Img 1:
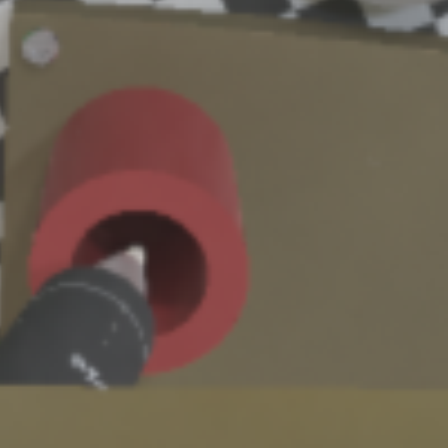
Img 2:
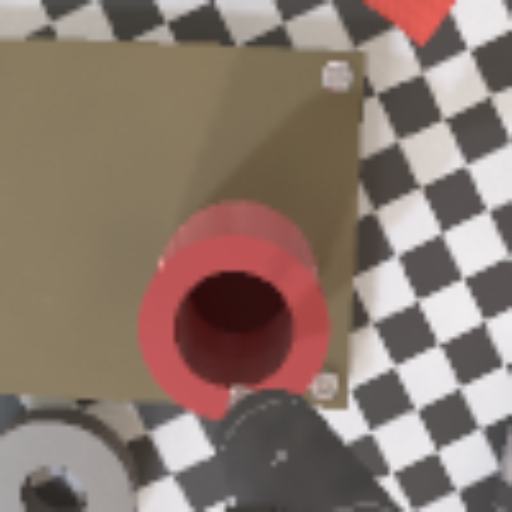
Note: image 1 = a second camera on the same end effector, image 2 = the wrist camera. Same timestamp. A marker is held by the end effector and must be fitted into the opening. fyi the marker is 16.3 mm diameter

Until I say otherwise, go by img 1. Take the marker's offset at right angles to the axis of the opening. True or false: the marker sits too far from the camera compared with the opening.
False
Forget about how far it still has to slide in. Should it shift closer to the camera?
No
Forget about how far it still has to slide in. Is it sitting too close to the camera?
Yes
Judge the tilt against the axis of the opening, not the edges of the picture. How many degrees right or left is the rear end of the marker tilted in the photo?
11° left.
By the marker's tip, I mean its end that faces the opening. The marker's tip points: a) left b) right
b
